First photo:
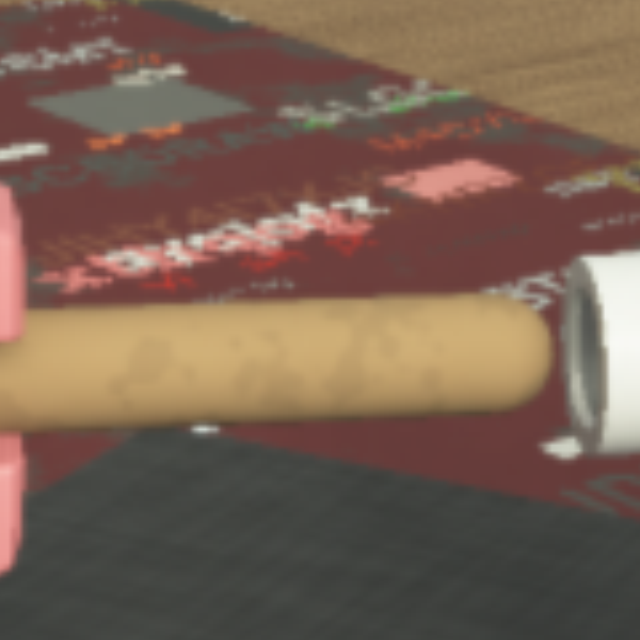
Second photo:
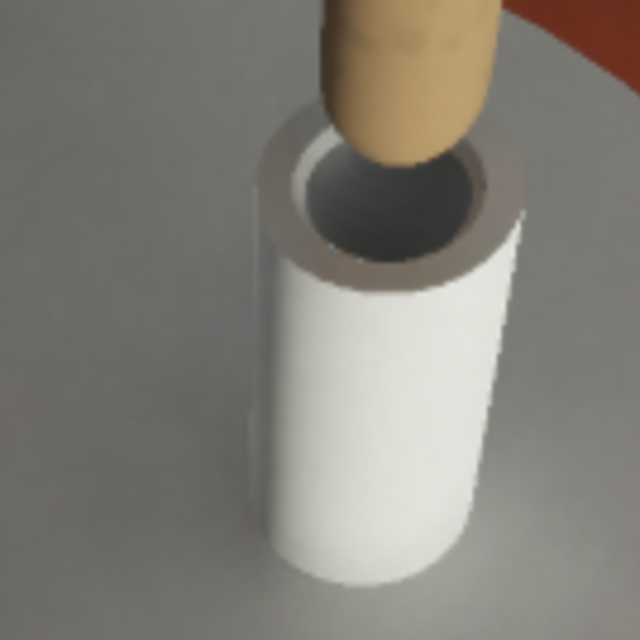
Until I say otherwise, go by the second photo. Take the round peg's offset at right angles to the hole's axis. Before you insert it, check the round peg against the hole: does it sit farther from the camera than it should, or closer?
Farther
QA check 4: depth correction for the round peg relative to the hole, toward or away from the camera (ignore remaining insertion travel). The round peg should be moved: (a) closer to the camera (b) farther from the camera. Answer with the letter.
a
